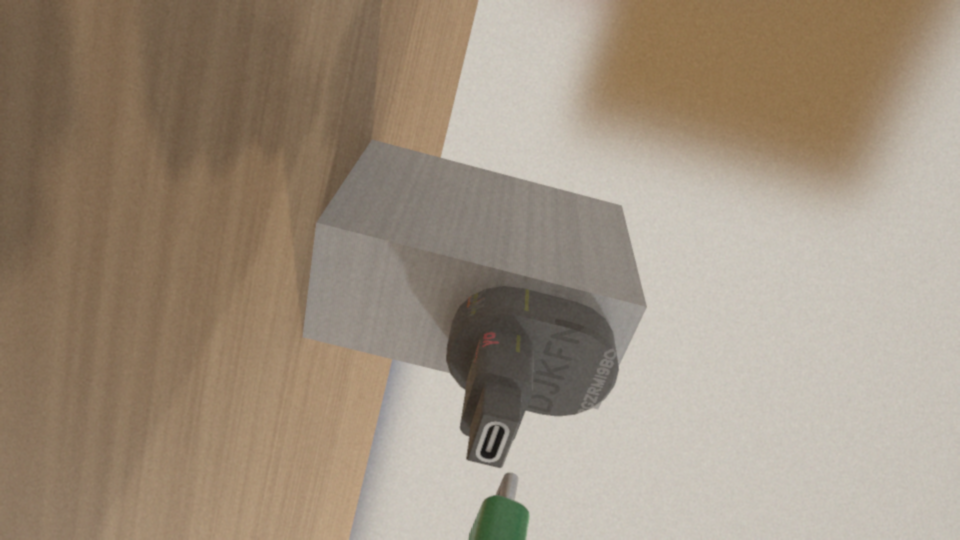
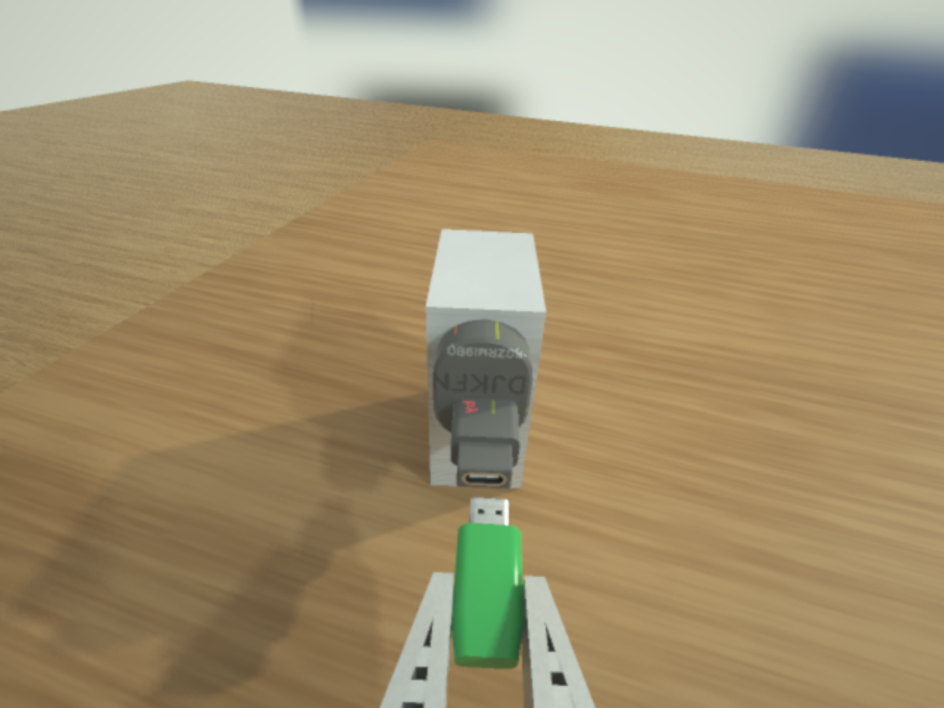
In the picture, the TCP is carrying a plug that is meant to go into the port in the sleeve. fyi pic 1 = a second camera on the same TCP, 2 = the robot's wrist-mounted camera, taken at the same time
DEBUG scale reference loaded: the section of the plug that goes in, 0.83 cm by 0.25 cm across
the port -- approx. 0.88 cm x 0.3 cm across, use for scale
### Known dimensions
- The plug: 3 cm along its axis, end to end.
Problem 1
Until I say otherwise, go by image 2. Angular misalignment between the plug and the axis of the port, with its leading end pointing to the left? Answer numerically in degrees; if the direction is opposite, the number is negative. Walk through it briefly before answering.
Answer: Leading end at [489, 500]
20 mm back along its center line: [487, 600]
If it were straight, that would be at [489, 595]
The difference has a component of 1.8 px to the left
At about 5.54 px/mm, that's 1.8 / 5.54 = 0.3 mm
Its back end leans asin(0.3 / 20) = 1° that way, so its leading end points to the right
=> -1

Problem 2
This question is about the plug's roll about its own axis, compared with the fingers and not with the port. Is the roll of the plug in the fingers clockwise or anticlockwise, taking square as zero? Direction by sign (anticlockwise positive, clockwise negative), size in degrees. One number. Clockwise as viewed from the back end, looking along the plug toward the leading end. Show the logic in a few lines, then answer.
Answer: Across its leading end, its midline runs from [470, 499] to [508, 501]
Square in the fingers, that would run from [470, 499] to [509, 501]
So it's rolled about 2° clockwise
=> -2

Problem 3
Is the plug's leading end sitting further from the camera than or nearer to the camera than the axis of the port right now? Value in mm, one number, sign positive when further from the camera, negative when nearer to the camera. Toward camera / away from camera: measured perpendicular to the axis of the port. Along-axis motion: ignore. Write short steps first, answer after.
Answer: Image 2: leading end at [489, 500], port at [484, 479]
Image 1: leading end at [506, 488], port at [492, 442]
Let g be the gap along the axis, d the offset away from image 2's camera, and s the offset to the right in image 2
s ≈ 1.3 mm
In image 2 it looks 4.4 mm out along the axis: 0.78 g + 0.62 d = 4.4
In image 1 it looks 3.0 mm across the axis (right is positive): -0.99 d - 0.14 s = 3.0
Solving: g = 8.2 mm, d = -3.2 mm
=> -3.2

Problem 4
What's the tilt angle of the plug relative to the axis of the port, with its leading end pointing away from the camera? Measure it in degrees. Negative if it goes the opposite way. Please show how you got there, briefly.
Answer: If it were straight, the plug would be seen about 54° from end-on
It's seen about 60° from end-on
Its back end leans 60 - 54 = 6° further from the camera, so its leading end points nearer to the camera
=> -6
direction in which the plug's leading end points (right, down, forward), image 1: [0.19, -0.48, 0.86]
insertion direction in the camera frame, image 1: [0.08, -0.52, 0.85]
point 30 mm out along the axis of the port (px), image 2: [482, 614]
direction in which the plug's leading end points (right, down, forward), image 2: [0.03, -0.68, 0.73]
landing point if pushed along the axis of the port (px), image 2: [489, 470]
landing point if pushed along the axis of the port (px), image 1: [508, 450]

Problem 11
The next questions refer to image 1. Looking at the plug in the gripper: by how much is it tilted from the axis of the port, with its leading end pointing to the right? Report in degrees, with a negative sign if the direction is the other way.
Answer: 6

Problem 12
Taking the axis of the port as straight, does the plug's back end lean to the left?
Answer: yes
